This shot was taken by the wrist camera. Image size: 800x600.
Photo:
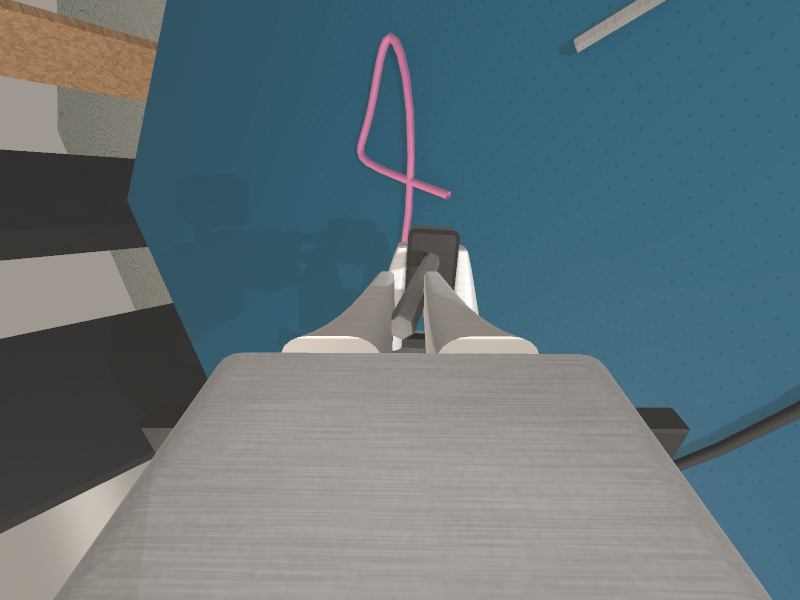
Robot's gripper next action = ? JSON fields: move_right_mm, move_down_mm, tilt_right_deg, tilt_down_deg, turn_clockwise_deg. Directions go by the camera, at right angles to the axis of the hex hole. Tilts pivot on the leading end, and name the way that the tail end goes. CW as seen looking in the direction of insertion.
{"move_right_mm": -2.8, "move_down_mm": 2.5, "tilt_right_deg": 10, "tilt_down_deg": -2, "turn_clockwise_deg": 11}
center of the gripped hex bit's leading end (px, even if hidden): (432, 260)
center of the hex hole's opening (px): (424, 260)
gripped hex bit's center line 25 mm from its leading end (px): (425, 275)
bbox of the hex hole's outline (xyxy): [417, 252, 432, 268]
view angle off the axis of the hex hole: 12°
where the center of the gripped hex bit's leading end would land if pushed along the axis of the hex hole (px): (430, 255)
